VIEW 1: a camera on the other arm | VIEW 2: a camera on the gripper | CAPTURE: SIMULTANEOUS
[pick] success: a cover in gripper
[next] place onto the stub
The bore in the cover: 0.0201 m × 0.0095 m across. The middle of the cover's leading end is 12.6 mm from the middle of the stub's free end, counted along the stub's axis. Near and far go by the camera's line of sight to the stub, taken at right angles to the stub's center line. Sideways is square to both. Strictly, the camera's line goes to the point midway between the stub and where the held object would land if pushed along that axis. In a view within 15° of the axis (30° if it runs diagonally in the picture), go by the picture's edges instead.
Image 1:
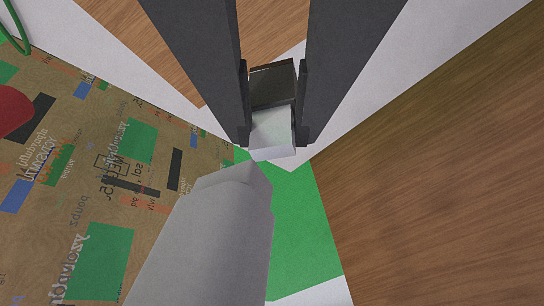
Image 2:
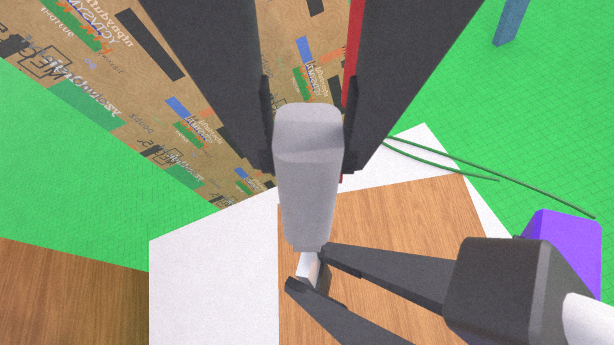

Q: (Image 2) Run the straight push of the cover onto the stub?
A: Not yet. Tilt the cover's tail end 11 degrees to the left and 7 degrees away from the viewer, pivoting on its leading end. Roll it 14 degrees clockwise, as seen from its tail end. Move the cover 10 mm to the left and 12 mm toward the viewer. Then guide it straight on.

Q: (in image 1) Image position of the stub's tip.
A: (272, 153)

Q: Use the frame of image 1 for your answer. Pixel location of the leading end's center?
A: (235, 182)

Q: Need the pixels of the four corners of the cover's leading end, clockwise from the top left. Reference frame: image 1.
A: (196, 178), (252, 157), (274, 187), (220, 203)

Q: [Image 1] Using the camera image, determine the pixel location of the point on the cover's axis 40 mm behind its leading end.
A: (202, 284)

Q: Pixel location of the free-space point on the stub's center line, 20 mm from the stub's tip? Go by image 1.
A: (271, 194)

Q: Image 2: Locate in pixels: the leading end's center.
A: (307, 231)

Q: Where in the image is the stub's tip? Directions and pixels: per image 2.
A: (305, 261)

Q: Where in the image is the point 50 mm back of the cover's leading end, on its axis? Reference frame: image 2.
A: (307, 187)

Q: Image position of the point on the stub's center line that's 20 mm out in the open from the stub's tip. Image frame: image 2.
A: (297, 249)

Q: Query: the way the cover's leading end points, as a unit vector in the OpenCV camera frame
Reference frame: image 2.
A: [0.00, 0.60, 0.80]

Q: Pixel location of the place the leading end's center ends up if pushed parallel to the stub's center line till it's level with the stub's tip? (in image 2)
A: (311, 239)

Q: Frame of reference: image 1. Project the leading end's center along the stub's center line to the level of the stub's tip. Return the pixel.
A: (238, 158)

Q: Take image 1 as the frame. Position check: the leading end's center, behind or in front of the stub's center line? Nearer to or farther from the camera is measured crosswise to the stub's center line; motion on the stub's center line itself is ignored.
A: behind

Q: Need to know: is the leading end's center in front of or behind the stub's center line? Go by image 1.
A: behind

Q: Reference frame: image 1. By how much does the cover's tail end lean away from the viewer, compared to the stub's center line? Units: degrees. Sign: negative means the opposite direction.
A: -11

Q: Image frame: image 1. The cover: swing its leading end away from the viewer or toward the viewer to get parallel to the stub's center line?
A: toward
